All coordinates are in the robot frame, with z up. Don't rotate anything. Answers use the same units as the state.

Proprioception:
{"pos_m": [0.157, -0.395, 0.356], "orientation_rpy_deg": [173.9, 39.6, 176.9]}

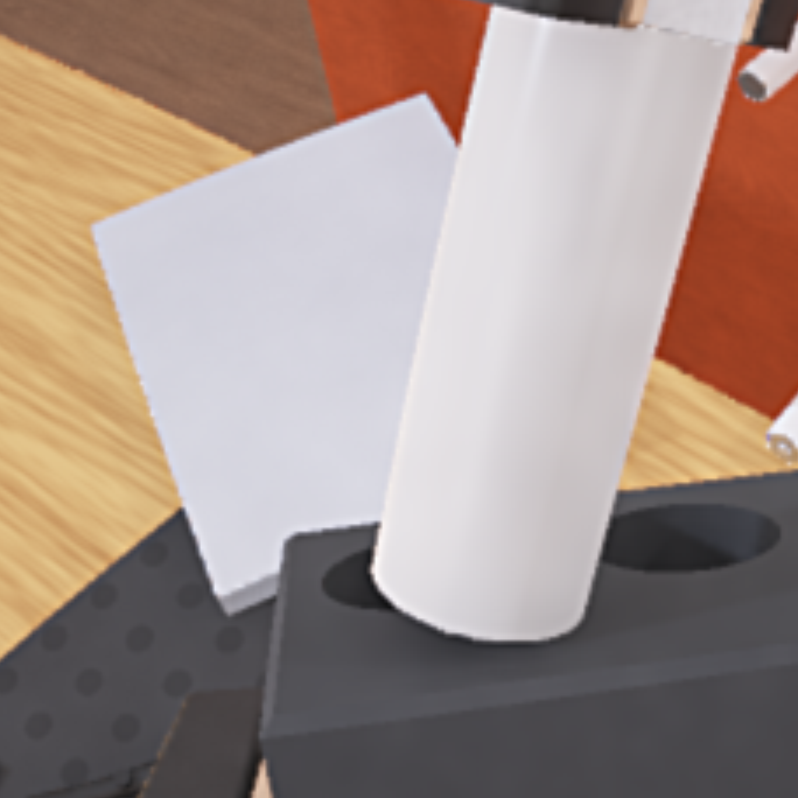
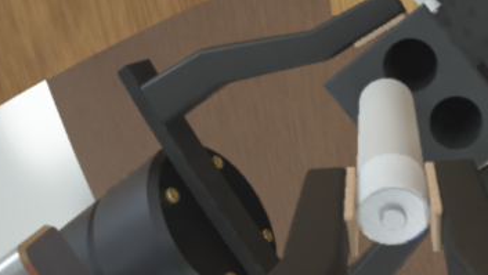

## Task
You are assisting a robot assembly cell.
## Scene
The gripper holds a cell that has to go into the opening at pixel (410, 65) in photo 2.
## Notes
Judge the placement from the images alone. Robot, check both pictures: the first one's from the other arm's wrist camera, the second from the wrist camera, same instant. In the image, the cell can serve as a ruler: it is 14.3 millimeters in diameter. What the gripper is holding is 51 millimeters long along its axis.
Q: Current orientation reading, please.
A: [173.9, 39.6, 176.9]
